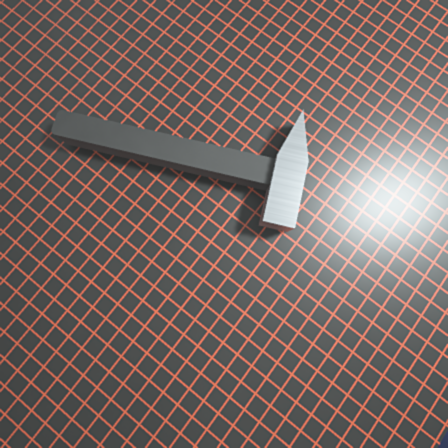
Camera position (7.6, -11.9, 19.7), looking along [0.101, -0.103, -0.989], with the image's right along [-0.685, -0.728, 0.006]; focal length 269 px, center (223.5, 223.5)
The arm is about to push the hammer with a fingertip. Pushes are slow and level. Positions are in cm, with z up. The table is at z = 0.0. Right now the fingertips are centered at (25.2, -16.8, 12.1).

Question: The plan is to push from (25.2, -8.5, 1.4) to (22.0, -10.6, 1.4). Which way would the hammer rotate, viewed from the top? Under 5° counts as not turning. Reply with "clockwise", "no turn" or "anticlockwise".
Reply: no turn
